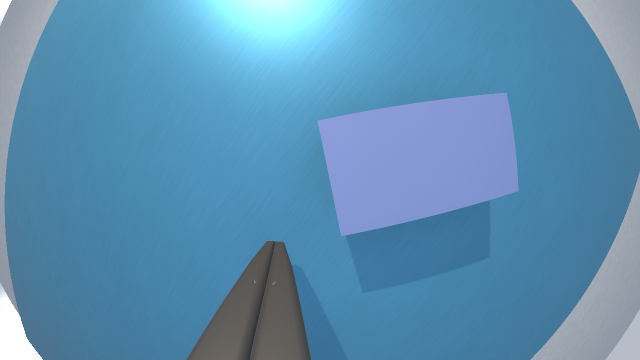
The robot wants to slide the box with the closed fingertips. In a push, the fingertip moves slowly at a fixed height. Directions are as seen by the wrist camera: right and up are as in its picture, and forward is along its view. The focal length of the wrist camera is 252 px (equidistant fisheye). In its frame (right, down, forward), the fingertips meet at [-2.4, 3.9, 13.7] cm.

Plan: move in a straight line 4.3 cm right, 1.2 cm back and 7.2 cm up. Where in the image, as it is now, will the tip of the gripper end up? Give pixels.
[357, 115]

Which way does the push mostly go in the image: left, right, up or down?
up

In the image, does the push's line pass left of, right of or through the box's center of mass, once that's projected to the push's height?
Left of it

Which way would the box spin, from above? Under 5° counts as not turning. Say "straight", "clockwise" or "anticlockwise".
clockwise

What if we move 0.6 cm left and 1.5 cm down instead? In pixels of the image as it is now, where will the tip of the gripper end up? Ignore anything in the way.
[266, 272]
